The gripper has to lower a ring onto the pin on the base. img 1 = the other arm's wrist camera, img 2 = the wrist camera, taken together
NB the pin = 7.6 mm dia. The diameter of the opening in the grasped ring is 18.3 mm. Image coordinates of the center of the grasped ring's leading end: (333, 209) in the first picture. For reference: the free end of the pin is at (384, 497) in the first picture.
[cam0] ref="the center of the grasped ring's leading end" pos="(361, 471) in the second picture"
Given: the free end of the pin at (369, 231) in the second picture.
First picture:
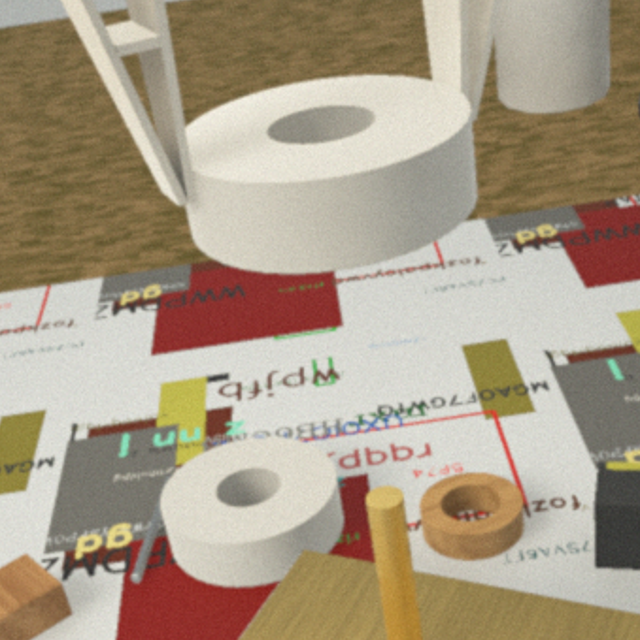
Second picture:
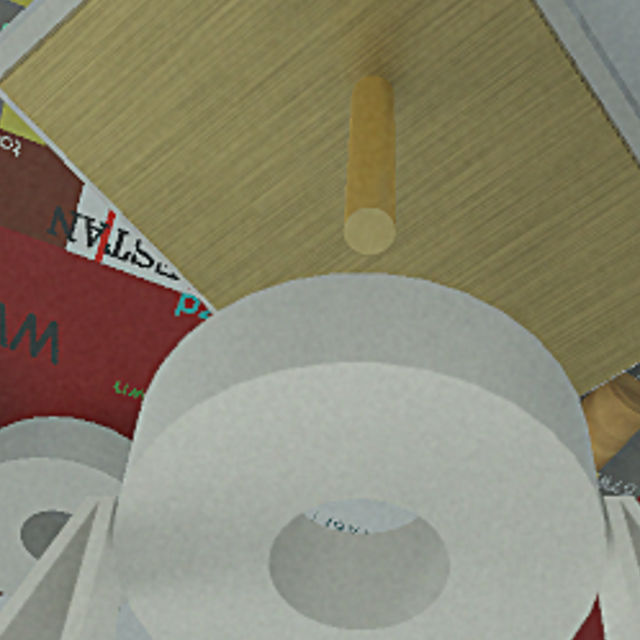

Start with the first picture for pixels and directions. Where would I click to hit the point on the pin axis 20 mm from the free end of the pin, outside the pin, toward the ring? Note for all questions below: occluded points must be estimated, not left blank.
(372, 413)
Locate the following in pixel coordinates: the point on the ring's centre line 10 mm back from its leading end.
(325, 154)
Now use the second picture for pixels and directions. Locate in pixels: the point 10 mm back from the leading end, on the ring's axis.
(360, 532)
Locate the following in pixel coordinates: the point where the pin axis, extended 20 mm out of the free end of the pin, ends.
(367, 305)
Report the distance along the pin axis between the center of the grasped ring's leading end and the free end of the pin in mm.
60.1 mm
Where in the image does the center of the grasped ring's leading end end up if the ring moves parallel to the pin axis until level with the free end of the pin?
(369, 206)
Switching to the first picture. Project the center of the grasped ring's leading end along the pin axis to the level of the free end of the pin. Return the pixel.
(375, 487)
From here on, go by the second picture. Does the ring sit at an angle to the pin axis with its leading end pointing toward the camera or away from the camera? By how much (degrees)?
0 degrees
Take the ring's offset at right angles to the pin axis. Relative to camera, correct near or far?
Far
